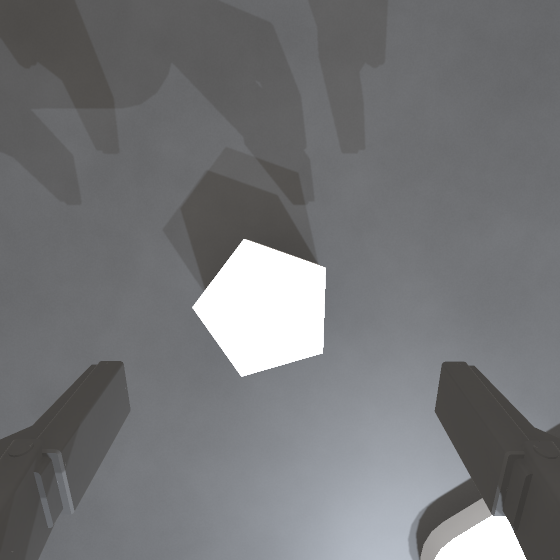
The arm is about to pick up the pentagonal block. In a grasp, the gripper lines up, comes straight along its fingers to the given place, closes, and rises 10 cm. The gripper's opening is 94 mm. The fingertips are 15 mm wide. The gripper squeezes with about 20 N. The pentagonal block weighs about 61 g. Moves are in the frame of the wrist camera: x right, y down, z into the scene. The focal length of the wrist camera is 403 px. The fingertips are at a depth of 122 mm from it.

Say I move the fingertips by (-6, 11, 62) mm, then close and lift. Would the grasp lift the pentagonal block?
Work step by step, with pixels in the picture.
Open fingertips: (165, 374) and (371, 374)
Their height above the table: 14 mm
Way in: clear.
The fingers overlap it by 8 mm from their tips.
They meet a corner or a slope.
That's too steep for friction to hold.
Answer: No.

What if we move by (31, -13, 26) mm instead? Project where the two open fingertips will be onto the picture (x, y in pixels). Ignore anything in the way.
(238, 332) and (494, 332)

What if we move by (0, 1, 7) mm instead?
(136, 384) and (429, 385)
